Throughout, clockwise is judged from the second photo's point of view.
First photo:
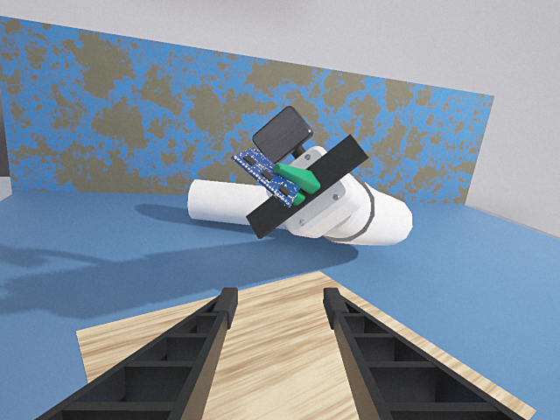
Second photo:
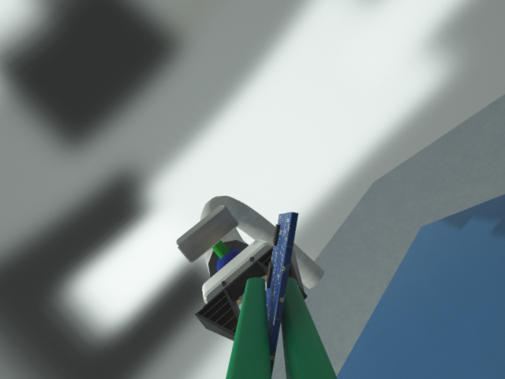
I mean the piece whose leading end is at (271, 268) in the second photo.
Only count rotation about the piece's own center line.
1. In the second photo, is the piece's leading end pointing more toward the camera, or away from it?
away
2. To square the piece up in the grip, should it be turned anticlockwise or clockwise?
anticlockwise
